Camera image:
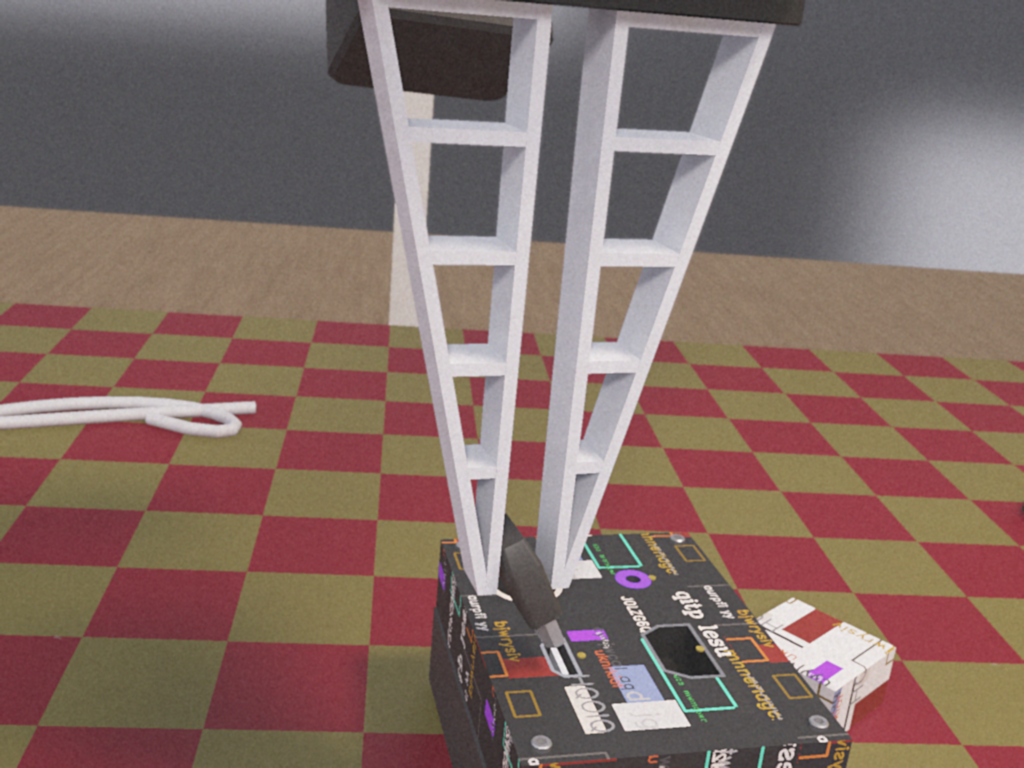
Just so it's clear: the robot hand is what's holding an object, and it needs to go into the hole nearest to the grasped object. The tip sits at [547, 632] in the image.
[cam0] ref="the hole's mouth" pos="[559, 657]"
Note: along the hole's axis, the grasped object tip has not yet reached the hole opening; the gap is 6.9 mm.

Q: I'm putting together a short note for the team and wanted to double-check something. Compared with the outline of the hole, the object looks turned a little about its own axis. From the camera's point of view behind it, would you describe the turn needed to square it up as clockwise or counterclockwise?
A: Clockwise
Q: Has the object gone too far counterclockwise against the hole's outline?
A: Yes
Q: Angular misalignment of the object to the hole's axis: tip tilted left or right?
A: right
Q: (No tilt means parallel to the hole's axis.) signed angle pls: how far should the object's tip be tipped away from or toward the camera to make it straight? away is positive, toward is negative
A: -8°
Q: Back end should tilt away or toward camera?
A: away
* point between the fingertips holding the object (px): [515, 578]
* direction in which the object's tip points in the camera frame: [0.34, 0.85, 0.40]
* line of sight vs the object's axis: 55°
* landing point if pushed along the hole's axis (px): [544, 658]
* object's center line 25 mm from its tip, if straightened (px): [557, 537]
